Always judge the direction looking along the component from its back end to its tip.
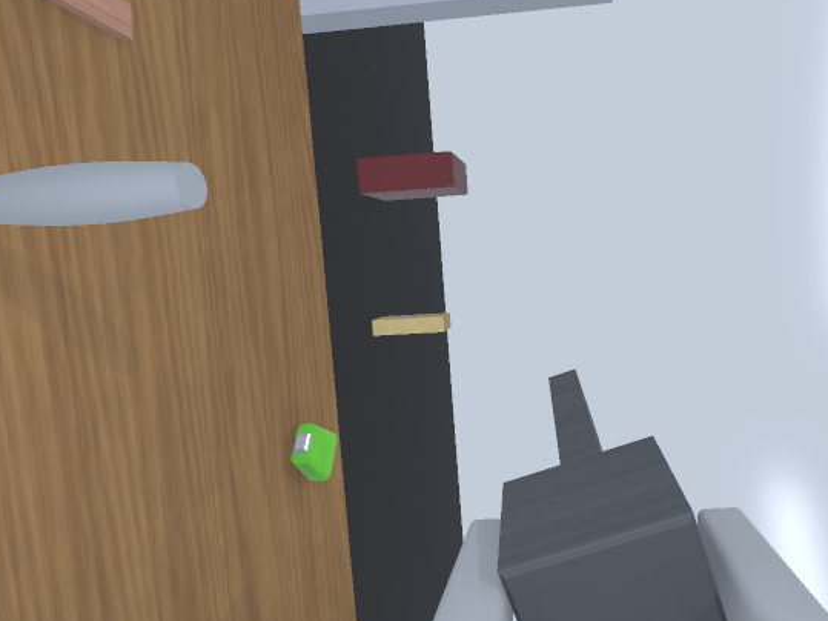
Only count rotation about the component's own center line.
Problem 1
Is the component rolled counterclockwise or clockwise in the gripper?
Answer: Counterclockwise
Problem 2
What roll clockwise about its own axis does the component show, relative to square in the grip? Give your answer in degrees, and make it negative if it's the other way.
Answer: -15
